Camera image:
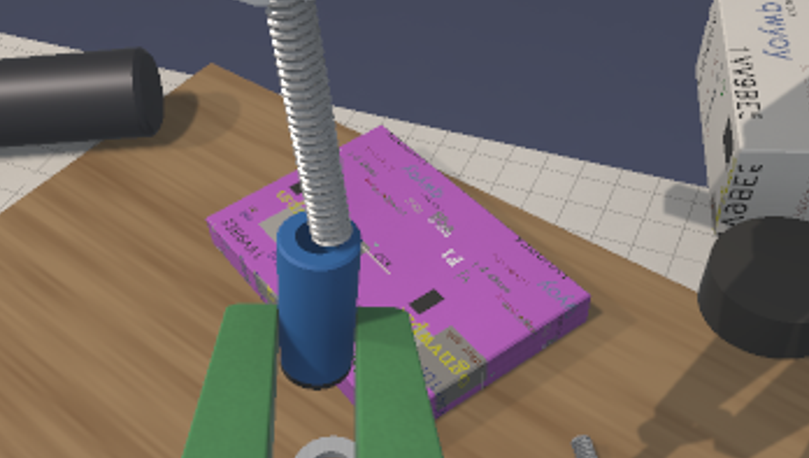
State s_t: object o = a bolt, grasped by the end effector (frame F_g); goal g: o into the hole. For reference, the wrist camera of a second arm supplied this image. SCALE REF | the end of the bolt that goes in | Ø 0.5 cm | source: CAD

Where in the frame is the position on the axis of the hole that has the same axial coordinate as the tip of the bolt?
[319, 232]
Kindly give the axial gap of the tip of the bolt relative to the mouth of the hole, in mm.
0.6
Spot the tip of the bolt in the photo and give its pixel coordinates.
[331, 234]
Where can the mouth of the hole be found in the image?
[319, 236]
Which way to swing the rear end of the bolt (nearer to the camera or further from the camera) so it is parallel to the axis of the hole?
Nearer
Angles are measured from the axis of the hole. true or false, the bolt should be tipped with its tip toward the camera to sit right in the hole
false
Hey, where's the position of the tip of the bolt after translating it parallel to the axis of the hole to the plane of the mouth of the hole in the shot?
[331, 238]
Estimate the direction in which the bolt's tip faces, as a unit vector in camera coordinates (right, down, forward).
[0.14, 0.68, 0.72]
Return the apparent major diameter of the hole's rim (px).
48
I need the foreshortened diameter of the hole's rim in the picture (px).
35
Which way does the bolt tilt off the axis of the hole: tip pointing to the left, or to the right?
Right
